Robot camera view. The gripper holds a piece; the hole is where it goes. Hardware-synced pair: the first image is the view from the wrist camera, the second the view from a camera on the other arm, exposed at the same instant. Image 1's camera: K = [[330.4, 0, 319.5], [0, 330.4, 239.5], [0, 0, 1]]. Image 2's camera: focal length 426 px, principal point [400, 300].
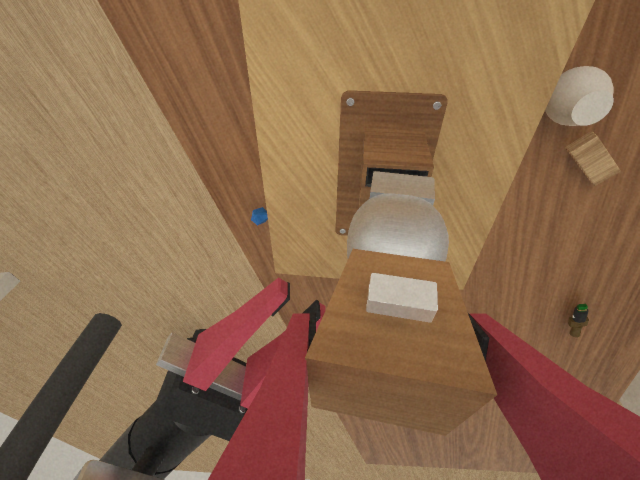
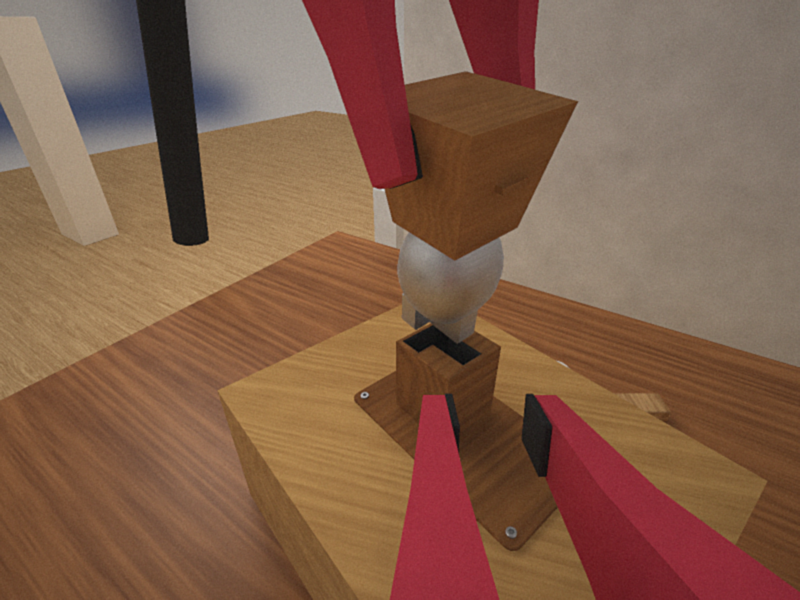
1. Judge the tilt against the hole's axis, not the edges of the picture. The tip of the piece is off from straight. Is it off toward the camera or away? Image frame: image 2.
away
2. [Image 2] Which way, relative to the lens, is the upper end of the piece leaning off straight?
Toward the lens
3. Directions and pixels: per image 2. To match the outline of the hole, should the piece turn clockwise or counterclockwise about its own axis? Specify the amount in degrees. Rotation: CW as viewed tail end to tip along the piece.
0°
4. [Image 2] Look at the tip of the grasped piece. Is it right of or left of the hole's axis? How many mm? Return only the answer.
Left, 2.6 mm
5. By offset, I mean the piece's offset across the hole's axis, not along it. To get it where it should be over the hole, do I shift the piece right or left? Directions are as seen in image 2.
right
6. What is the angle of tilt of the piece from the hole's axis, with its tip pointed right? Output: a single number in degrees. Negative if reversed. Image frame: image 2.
-2
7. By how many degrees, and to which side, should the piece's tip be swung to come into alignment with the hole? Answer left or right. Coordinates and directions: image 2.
2 degrees, right
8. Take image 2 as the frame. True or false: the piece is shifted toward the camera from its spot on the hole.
False
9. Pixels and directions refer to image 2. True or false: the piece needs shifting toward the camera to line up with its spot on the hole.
True
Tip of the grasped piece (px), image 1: [398, 195]
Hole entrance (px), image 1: [393, 194]
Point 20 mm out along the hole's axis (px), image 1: [395, 217]
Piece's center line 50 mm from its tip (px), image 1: [393, 276]
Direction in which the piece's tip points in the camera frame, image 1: [0.20, -0.74, 0.64]
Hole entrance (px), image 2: [448, 343]
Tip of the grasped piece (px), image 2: [443, 323]
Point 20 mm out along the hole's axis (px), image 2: [450, 307]
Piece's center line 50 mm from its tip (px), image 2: [454, 229]
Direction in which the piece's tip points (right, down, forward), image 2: [-0.01, 0.76, 0.65]
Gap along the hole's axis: 8.1 mm
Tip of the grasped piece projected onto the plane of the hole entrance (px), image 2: [443, 337]
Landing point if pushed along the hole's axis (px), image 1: [397, 186]
